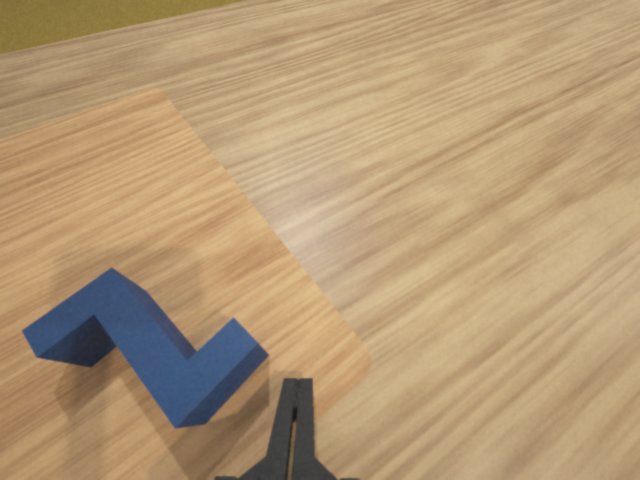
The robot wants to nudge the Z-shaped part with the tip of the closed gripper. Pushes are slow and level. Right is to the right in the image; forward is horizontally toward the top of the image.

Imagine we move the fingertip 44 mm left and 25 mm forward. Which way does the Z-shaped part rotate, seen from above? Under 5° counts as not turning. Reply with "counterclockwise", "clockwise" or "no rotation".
counterclockwise

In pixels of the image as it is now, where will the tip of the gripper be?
(218, 333)
